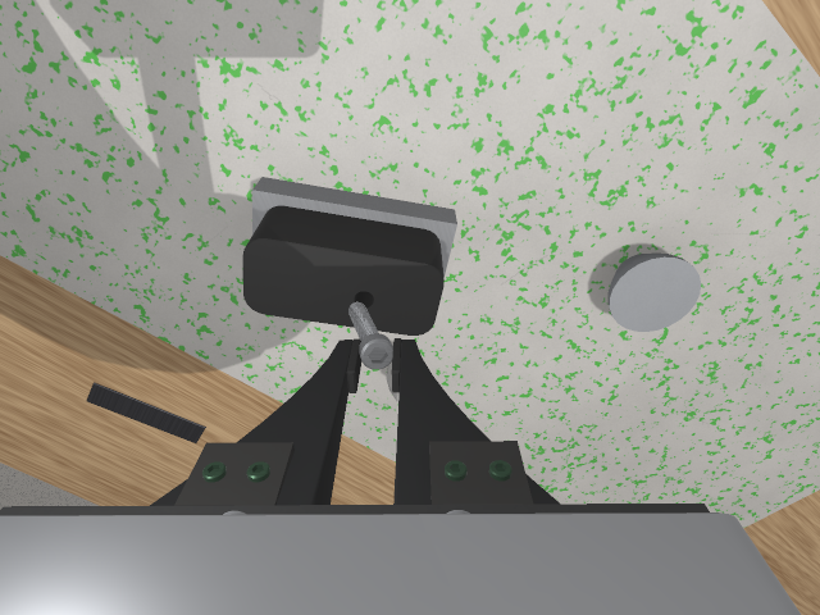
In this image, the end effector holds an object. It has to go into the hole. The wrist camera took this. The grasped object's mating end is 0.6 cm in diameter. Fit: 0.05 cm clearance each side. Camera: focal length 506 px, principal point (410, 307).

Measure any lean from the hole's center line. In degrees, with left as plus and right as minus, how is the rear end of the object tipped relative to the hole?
-12.9°

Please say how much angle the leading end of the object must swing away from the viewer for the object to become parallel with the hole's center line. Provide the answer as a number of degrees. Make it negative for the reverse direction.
-14.9

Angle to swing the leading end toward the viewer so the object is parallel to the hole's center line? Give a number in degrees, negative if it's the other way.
14.9

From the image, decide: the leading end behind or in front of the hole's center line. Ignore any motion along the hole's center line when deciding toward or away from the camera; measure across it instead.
In front

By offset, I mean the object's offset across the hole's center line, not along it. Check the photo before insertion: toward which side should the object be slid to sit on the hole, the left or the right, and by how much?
The right, 1.8 mm

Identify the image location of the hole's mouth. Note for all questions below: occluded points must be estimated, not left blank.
(364, 299)

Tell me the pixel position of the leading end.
(357, 310)

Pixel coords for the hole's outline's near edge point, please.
(365, 291)

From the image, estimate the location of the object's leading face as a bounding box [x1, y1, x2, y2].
[348, 301, 365, 318]

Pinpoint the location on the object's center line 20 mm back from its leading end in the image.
(368, 334)

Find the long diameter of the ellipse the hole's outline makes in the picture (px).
20 px

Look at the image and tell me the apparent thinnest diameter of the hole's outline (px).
17 px

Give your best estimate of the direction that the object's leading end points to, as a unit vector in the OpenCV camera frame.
[-0.26, -0.35, 0.90]

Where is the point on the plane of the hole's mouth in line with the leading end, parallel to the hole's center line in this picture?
(359, 293)

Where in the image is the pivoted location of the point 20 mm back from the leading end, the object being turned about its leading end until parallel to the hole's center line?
(350, 347)
